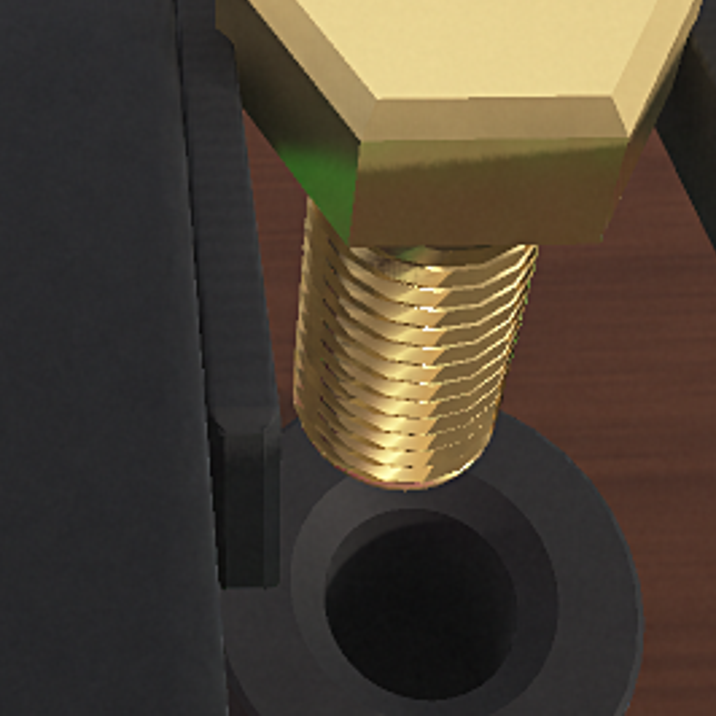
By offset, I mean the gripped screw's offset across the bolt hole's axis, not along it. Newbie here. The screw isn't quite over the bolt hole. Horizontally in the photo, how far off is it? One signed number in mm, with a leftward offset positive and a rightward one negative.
+3.2 mm
